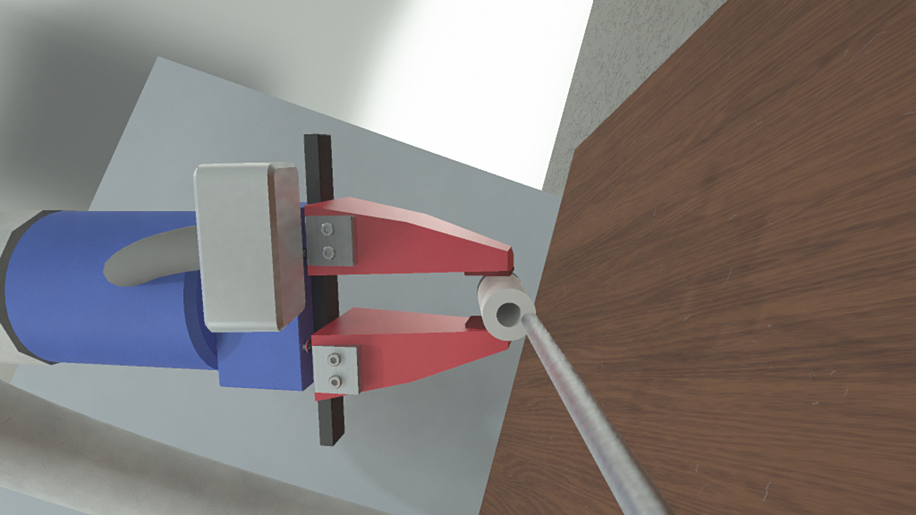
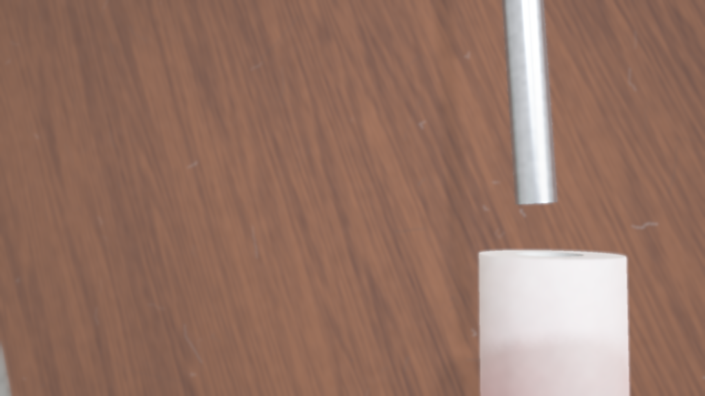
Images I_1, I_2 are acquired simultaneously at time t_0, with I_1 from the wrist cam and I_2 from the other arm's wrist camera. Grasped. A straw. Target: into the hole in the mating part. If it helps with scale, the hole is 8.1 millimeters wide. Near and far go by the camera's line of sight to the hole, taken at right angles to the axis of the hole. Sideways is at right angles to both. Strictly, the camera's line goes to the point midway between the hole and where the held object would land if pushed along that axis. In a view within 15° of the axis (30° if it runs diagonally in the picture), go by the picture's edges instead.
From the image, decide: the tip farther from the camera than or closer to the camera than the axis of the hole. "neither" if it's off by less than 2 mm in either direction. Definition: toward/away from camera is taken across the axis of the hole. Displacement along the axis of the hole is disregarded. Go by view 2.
Farther
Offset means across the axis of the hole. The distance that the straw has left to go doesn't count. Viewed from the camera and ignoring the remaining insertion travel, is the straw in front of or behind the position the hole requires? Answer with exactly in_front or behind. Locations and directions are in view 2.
behind
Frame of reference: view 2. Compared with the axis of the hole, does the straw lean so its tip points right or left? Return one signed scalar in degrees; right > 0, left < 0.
3
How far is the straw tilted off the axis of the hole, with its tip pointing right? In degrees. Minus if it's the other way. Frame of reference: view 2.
3
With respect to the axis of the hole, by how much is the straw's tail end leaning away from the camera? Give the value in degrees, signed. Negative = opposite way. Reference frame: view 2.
-1
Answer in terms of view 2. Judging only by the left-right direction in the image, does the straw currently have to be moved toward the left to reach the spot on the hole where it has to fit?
No
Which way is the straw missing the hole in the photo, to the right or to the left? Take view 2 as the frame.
It's missing it to the left.
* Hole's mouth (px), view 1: x=509, y=314
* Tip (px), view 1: x=529, y=321
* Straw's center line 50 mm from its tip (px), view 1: x=556, y=364
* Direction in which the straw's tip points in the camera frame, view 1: [-0.02, -0.10, 0.99]
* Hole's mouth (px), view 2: x=548, y=254
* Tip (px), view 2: x=536, y=203
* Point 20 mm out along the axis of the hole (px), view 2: x=546, y=97
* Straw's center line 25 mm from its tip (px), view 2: x=524, y=25
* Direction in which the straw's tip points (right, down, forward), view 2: [0.05, 1.00, -0.04]
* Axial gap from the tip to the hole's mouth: 6.6 mm
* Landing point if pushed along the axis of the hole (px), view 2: x=536, y=251
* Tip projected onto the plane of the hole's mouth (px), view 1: x=527, y=316
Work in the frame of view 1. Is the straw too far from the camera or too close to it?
Too far from the camera, by 2.8 mm.
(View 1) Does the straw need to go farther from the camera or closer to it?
Closer to the camera, by 2.8 mm.
